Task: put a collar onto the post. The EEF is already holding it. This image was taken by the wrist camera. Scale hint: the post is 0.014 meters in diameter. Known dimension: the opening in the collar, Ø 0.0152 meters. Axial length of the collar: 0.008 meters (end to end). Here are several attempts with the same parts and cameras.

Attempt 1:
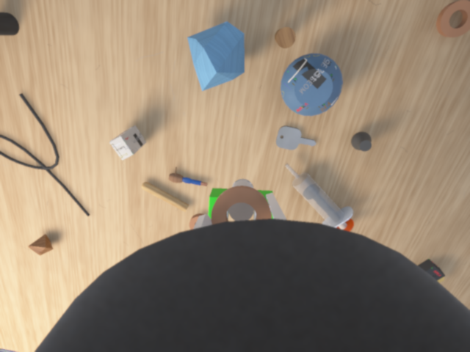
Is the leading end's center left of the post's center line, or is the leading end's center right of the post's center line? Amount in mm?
0 mm
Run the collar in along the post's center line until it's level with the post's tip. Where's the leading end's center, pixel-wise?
[241, 210]

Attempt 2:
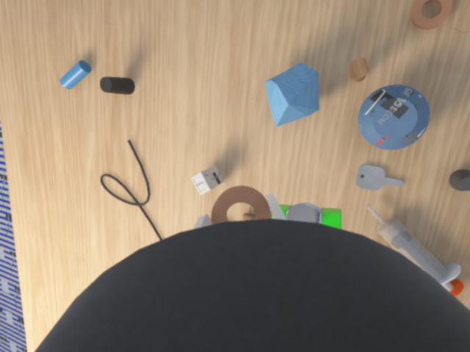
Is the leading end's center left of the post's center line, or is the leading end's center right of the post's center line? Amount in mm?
29 mm left
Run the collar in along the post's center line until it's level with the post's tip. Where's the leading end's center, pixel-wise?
[245, 213]
